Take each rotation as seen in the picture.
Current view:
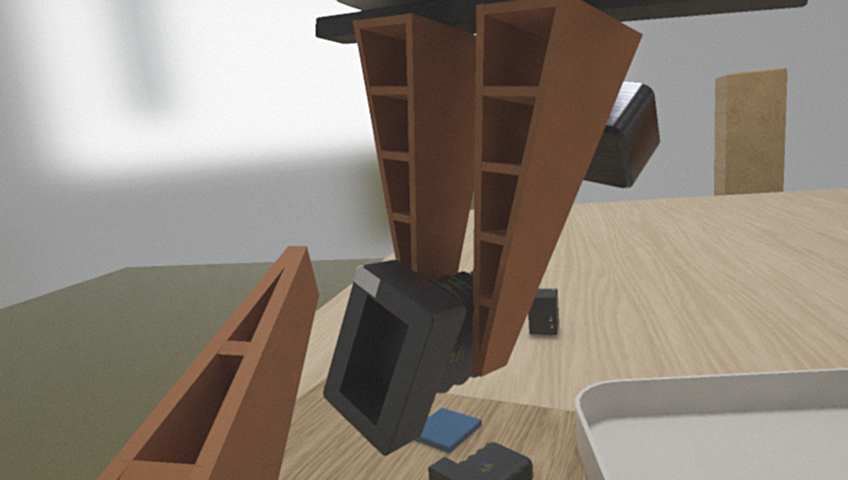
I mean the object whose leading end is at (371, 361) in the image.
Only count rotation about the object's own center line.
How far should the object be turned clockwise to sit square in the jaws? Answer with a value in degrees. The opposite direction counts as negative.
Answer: -15
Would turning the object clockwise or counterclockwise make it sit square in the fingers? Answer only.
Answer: Counterclockwise
